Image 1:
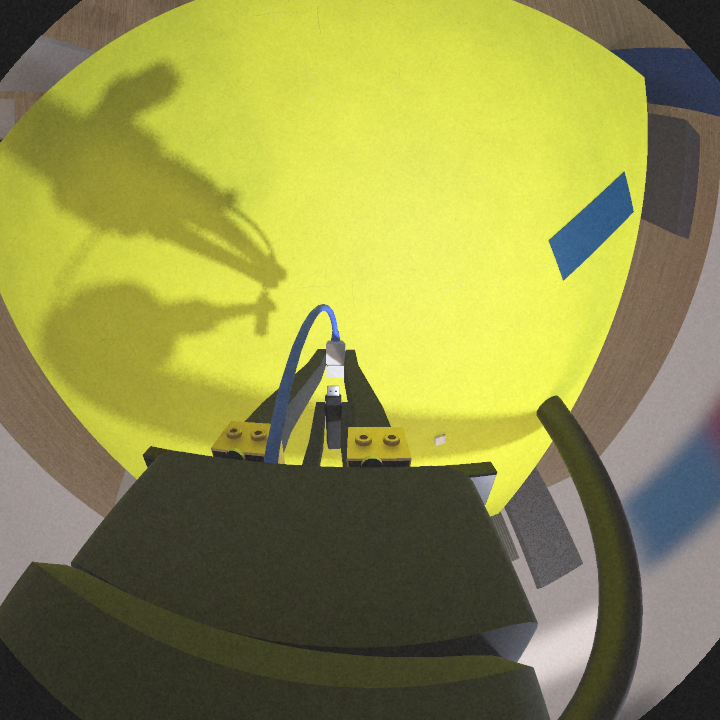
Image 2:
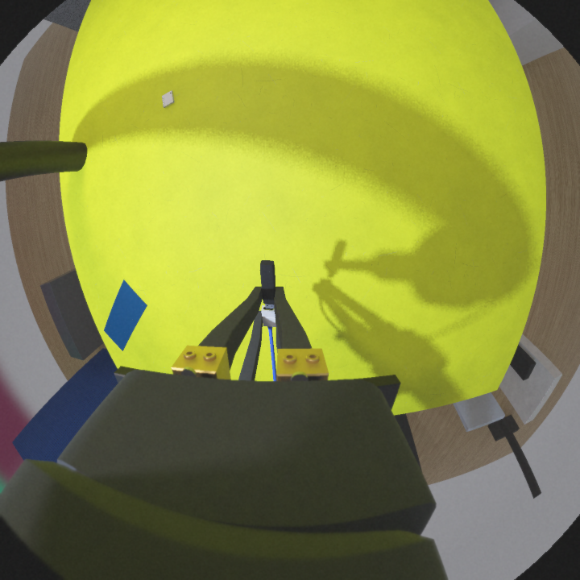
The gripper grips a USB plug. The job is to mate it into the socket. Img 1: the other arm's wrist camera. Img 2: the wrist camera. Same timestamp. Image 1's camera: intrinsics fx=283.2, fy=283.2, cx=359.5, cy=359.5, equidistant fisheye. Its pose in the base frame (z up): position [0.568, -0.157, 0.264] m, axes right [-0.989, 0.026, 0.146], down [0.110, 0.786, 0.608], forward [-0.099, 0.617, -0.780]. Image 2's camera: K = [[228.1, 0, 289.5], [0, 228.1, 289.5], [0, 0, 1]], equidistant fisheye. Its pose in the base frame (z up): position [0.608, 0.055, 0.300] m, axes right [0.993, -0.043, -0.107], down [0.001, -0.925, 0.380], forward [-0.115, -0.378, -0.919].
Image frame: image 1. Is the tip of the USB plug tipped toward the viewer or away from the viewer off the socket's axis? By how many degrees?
0°
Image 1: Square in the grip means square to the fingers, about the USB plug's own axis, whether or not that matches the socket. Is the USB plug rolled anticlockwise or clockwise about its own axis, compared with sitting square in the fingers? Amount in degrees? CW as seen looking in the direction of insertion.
Unclear from this view: somewhere between 20° clockwise and 13° anticlockwise. A closer look or another angle would help.
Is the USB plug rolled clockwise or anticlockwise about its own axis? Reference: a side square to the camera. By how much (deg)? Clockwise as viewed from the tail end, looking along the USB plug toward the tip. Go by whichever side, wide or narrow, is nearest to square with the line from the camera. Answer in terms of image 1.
Hard to tell from this view: somewhere between 20° clockwise and 17° anticlockwise. A closer look or another angle would help.
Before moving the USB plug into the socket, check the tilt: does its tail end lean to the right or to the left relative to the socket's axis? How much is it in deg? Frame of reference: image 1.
0°
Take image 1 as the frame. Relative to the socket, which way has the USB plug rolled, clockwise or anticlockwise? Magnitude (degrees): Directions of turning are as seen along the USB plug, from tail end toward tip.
Unclear from this view: probably between 10° clockwise and 24° anticlockwise. A closer look or another angle would help.
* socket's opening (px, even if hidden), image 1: (335, 376)
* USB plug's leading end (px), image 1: (333, 385)
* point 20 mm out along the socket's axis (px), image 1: (336, 403)
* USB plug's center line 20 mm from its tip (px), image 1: (333, 412)
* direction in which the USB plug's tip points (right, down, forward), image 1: [0.02, -0.96, -0.28]
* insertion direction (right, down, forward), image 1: [0.02, -0.96, -0.28]
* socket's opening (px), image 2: (268, 308)
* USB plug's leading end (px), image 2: (270, 307)
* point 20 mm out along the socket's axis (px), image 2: (267, 292)
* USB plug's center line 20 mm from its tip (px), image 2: (268, 290)
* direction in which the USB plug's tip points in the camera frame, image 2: [-0.02, 0.72, 0.69]
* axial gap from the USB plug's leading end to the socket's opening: 5.3 mm
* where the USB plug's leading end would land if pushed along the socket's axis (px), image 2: (270, 311)
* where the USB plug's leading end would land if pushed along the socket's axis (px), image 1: (332, 378)
